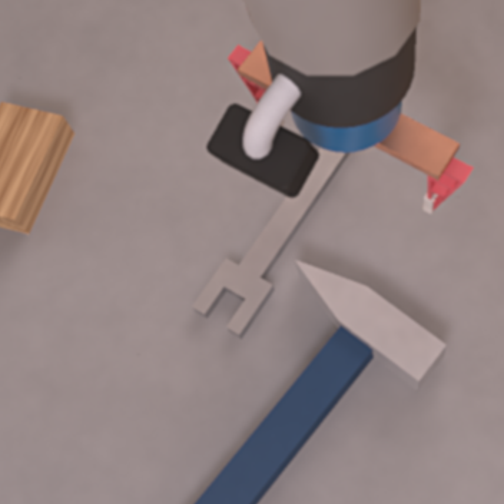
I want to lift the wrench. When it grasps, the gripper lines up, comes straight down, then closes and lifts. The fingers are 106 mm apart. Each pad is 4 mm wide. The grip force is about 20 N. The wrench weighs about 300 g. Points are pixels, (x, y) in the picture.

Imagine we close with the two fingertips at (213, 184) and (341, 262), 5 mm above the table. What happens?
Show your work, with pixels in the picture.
Way in: clear.
The fingers overlap it by 4 mm from their tips.
Width at the pads: 16 mm
Once gripped, the pads press on it head-on.
Weight: about 300 g
Center of mass: (294, 210), 14 mm horizontally from the middle of where it's gripped
The pads can hold that.
Answer: It's held firmly, and lifts cleanly.
